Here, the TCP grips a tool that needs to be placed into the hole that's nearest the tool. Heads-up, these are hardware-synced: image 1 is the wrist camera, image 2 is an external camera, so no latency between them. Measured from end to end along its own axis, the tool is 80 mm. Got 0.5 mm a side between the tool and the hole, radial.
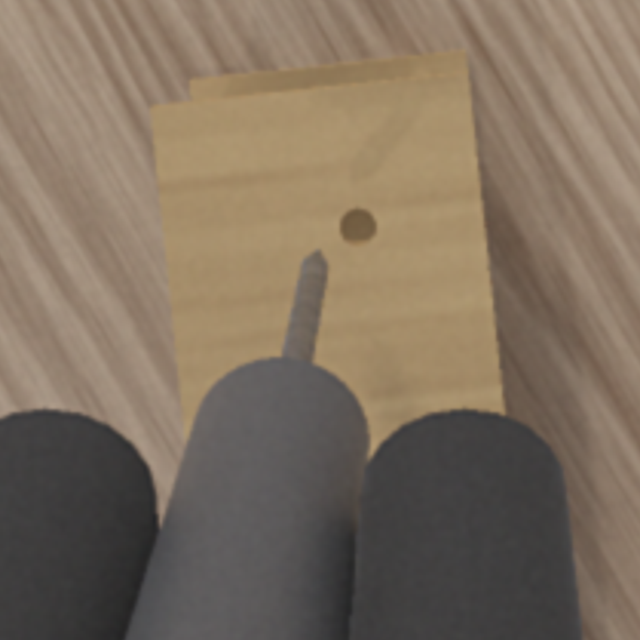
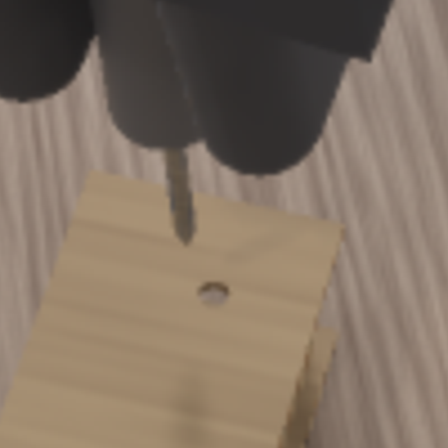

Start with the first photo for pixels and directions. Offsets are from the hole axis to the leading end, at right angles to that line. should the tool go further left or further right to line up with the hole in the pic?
further right
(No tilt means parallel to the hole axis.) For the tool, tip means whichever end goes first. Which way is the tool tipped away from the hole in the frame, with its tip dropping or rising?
rising
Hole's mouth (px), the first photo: (358,227)
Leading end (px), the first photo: (318,251)
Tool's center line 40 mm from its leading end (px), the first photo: (261,539)
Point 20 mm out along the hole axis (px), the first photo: (340,286)
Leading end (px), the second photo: (187,244)
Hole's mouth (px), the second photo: (214,294)
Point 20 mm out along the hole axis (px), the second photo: (213,174)
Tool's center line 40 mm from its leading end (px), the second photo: (159,39)
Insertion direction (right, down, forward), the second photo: [0.01, 0.53, 0.85]
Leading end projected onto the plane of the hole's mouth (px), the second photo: (187,288)
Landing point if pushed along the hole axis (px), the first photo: (325,230)
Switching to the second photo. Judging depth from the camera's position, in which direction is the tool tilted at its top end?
Toward the camera's position
